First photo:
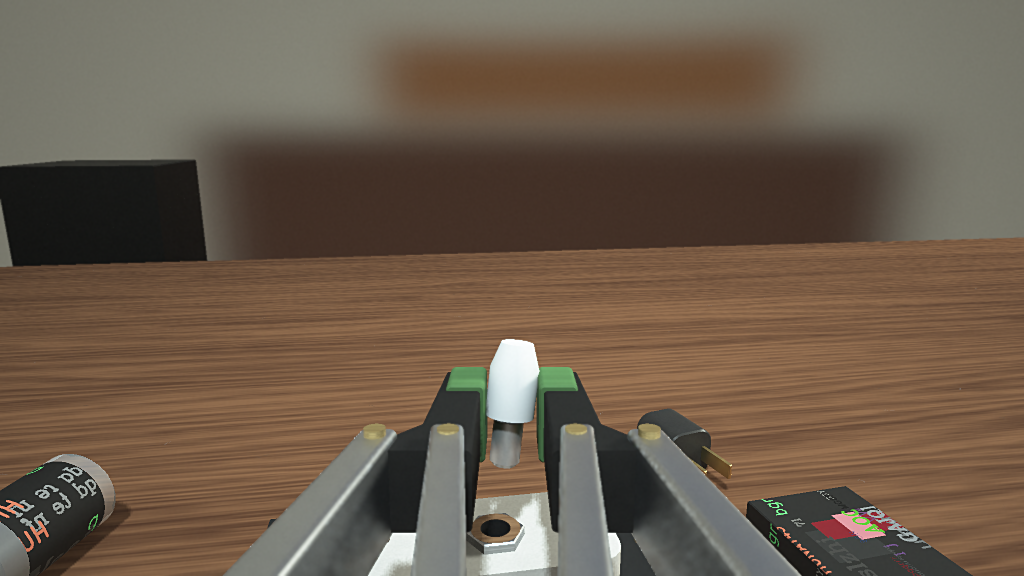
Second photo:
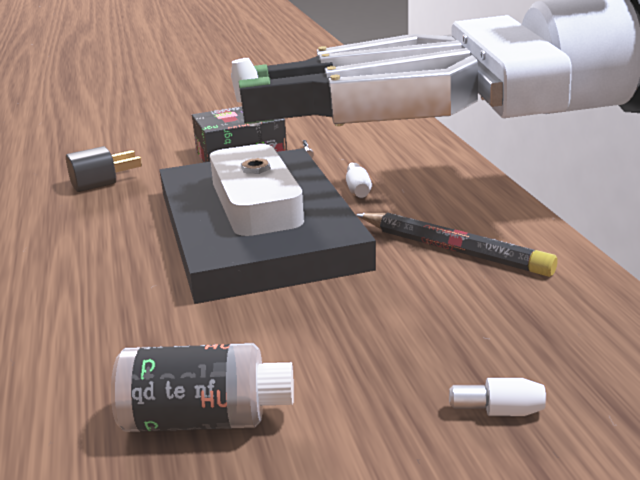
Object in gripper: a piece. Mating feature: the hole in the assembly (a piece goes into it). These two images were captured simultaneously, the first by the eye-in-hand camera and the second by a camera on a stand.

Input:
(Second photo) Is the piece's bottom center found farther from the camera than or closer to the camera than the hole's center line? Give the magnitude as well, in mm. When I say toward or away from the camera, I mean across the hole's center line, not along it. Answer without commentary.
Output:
Farther, 2.5 mm
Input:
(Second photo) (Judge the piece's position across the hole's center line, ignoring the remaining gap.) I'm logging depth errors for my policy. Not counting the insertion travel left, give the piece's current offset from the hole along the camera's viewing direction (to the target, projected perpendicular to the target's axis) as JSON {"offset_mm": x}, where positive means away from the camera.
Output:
{"offset_mm": 2.5}
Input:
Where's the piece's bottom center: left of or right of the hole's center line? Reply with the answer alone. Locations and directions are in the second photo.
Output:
Right
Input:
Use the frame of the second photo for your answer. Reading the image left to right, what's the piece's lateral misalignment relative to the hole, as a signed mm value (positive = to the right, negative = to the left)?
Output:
+1.7 mm
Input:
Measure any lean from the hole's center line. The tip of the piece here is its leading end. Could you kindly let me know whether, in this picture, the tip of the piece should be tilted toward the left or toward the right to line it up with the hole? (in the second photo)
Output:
The tip should be tilted toward the left.
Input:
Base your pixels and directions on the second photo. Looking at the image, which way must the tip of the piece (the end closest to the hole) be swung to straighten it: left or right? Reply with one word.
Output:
left
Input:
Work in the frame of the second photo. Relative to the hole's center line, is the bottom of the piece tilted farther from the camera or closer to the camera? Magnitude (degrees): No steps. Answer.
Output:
Closer, 6°
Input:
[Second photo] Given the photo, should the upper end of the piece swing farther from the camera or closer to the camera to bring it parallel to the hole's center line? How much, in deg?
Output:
Closer, 6°
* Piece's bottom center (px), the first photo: (503, 464)
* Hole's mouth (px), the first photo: (495, 528)
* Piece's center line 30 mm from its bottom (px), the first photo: (515, 357)
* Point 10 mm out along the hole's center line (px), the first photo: (495, 496)
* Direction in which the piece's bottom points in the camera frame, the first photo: [-0.11, 0.99, 0.10]
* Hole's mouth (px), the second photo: (255, 163)
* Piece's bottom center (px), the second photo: (255, 124)
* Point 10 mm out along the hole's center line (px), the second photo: (253, 145)
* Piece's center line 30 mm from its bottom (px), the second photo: (242, 68)
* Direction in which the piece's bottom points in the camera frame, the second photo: [0.19, 0.91, 0.36]
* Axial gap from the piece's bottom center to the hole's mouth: 21.1 mm
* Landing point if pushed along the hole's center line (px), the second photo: (258, 161)
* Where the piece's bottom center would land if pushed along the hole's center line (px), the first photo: (504, 531)
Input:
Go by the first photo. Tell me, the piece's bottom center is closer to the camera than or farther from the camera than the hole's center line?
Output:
Closer
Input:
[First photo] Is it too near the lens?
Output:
Yes
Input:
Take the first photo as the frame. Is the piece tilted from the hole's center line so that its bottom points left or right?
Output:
Left
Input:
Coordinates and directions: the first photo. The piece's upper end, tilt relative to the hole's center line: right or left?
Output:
Right
